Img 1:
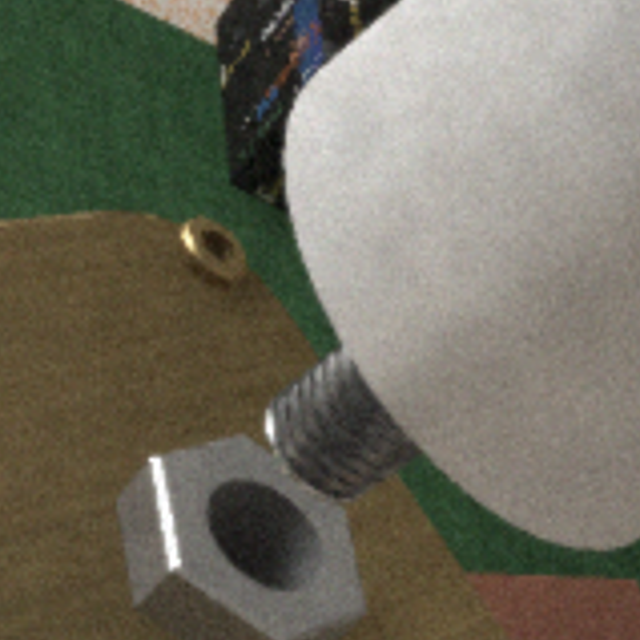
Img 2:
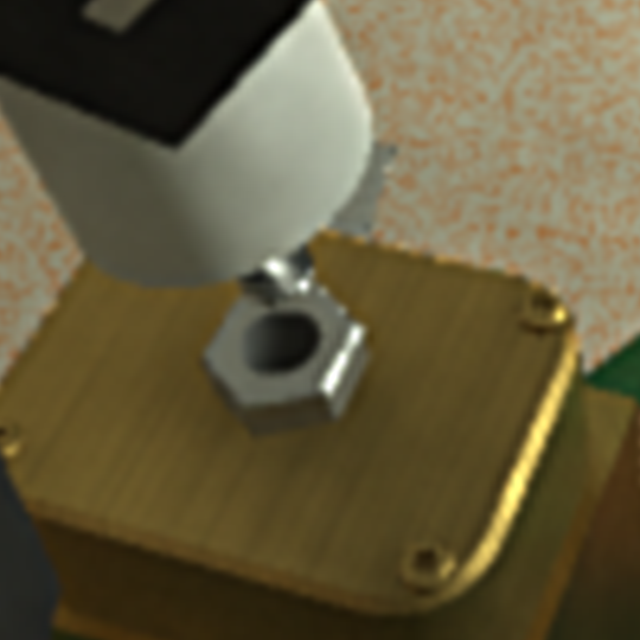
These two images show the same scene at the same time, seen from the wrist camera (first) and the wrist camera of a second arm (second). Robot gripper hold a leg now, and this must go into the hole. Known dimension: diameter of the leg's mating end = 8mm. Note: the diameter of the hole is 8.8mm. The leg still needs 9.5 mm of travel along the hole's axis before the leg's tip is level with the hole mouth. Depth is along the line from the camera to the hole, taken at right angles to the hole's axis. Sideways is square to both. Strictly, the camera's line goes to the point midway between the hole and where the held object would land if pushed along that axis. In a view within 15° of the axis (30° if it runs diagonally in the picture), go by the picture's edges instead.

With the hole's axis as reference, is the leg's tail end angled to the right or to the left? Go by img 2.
left
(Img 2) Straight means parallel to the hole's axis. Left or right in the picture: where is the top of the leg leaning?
Left
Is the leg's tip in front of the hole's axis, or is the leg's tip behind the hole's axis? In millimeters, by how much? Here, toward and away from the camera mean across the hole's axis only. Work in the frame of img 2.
0.5 mm behind
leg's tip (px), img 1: (313, 450)
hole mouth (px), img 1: (266, 535)
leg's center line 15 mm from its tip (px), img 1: (467, 335)
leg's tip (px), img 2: (278, 276)
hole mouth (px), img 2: (280, 341)
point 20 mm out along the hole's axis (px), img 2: (241, 219)
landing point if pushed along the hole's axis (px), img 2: (295, 332)
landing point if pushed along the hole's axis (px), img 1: (241, 527)
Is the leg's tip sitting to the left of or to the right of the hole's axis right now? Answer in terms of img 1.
left
